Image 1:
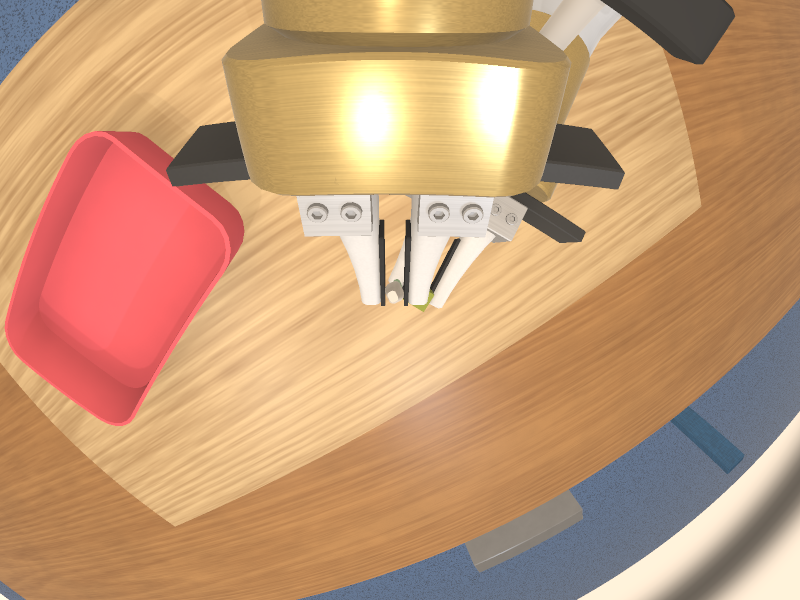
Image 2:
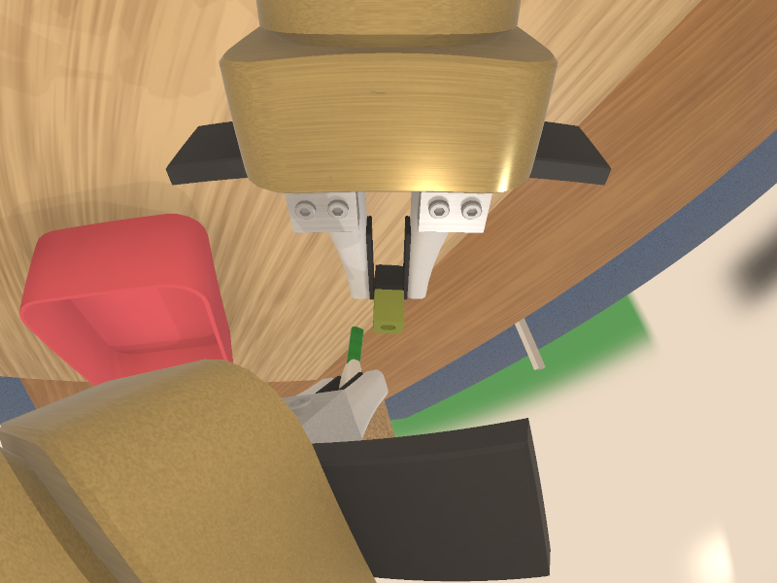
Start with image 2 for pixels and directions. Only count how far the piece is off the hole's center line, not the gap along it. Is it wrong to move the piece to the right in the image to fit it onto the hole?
No

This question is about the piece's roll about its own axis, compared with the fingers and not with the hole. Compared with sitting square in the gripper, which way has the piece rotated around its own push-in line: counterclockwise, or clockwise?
It has rotated counterclockwise, by 26 degrees.

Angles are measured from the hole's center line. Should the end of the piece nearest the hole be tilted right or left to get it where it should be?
left

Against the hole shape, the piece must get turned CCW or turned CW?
CCW
